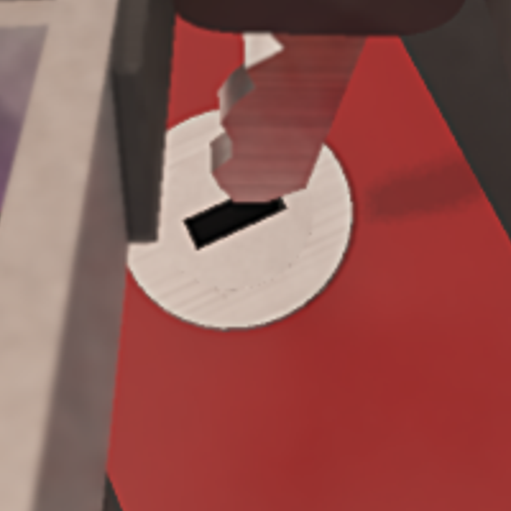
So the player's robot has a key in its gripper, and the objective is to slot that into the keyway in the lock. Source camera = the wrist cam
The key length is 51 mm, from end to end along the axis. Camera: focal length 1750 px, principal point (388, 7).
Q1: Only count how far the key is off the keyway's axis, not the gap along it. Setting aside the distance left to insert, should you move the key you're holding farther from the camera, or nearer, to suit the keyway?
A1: Farther
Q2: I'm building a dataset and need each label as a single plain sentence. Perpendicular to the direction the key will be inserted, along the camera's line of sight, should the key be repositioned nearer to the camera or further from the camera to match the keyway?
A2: It should be repositioned further from the camera.
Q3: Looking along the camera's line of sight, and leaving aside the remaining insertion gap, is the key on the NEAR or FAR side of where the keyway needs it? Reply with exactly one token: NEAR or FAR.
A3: NEAR
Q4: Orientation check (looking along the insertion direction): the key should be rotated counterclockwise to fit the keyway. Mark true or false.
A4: True
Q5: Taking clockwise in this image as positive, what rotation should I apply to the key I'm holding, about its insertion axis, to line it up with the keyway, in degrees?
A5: -22°
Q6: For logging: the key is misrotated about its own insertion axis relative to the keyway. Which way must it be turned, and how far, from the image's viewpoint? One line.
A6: counterclockwise 22 degrees
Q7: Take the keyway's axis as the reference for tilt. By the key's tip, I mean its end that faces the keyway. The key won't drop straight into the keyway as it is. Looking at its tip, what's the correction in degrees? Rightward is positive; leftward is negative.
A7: +12°
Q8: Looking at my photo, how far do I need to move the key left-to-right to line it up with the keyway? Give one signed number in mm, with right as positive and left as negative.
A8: -2 mm
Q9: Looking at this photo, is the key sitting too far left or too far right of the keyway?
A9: It's sitting too far right.
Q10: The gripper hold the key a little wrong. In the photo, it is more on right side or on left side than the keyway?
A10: Right side
